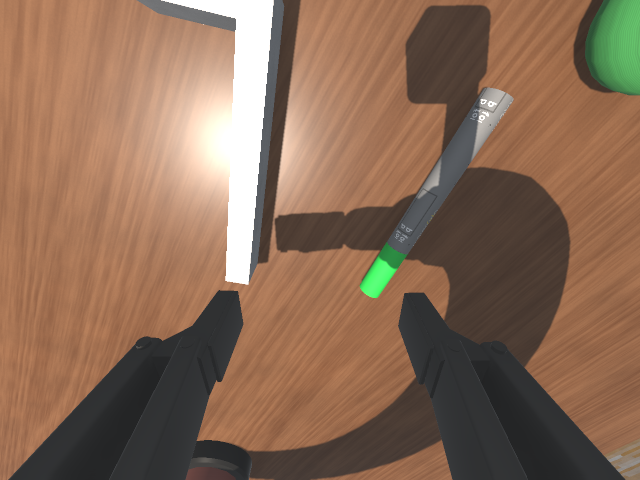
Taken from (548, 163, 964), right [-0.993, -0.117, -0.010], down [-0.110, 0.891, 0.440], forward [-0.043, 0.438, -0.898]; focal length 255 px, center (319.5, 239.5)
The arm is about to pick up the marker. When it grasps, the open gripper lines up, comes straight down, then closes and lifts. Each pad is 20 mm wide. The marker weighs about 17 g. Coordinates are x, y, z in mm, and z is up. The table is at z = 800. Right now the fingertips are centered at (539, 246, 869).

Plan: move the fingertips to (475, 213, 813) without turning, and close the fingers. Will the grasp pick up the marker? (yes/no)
no

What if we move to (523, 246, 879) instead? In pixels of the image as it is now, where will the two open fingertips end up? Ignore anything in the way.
(271, 325) and (441, 327)

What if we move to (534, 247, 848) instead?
(260, 284) and (398, 285)
